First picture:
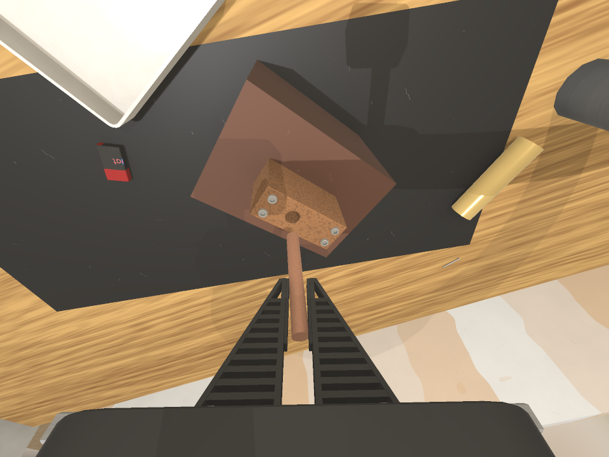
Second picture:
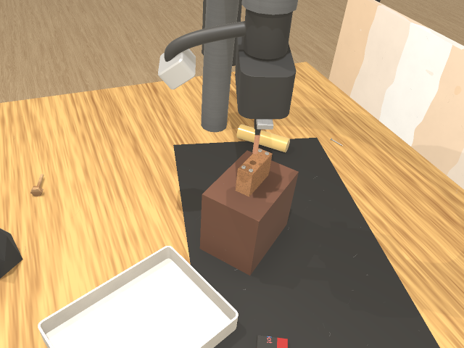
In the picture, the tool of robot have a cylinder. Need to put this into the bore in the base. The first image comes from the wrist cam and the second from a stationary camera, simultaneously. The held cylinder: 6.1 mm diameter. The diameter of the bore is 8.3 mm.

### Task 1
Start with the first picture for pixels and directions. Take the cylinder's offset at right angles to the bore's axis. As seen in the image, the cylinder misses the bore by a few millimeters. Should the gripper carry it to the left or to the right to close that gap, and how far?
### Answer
To the right, 1 mm

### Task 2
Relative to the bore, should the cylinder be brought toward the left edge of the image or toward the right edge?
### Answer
It should be brought toward the right edge.
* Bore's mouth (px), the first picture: (292, 217)
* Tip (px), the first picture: (292, 236)
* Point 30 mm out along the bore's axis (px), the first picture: (296, 254)
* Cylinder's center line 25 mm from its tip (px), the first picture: (295, 274)
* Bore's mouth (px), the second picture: (253, 162)
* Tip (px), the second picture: (254, 152)
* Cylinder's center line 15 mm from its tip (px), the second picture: (256, 142)
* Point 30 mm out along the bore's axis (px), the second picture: (255, 143)
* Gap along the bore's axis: 16 mm
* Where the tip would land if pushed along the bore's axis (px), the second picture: (253, 163)
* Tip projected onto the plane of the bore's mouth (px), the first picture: (290, 218)

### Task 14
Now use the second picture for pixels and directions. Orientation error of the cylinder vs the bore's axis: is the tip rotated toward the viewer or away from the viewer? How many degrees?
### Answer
0.3° away
